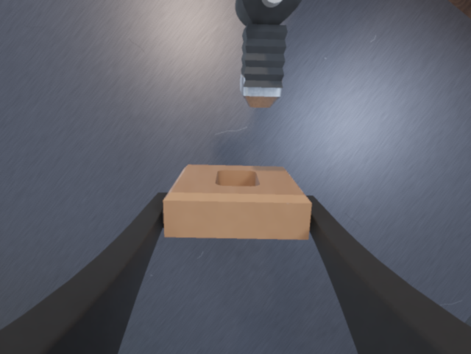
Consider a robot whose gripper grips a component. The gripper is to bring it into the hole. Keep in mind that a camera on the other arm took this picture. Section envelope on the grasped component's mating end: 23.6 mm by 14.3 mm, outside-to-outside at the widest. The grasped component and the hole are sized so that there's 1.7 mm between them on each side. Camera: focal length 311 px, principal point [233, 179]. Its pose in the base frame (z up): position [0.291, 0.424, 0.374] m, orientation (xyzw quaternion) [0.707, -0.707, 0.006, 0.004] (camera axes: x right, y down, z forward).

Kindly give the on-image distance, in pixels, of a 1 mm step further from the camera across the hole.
0.6

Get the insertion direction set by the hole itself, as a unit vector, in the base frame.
[-0.97, 0.02, -0.26]

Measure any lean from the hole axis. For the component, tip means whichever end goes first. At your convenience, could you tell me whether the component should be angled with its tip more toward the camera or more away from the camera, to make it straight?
Toward

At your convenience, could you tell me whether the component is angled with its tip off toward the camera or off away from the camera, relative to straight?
Away

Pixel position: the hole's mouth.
[237, 177]

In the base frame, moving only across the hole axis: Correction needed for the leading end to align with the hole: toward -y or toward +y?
+y

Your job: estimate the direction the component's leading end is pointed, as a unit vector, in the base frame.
[-0.93, 0.02, -0.37]

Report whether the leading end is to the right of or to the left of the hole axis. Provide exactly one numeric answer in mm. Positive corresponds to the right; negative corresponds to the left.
7.7

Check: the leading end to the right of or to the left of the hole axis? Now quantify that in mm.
7.7 mm right

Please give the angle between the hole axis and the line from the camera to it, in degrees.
76

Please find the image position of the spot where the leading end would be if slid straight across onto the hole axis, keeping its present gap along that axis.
[239, 104]

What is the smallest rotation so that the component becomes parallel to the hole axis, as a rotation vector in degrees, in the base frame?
[0, 7, 0]

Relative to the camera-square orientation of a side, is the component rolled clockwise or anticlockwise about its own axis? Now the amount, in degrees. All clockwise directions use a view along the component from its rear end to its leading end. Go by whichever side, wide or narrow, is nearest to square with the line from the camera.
6 deg anticlockwise

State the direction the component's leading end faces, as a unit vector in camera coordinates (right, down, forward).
[-0.03, 0.93, 0.37]

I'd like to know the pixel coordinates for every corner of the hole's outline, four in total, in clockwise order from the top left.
[217, 169], [255, 170], [260, 186], [214, 185]

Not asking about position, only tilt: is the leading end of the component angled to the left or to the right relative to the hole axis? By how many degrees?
1 deg left

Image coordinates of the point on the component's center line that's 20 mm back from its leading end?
[261, 50]

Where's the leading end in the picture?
[258, 105]

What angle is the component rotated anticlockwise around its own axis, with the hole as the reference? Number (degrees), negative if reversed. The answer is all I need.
1

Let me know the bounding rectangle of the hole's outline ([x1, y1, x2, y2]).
[214, 169, 260, 186]

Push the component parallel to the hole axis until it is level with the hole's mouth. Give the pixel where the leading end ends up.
[255, 177]
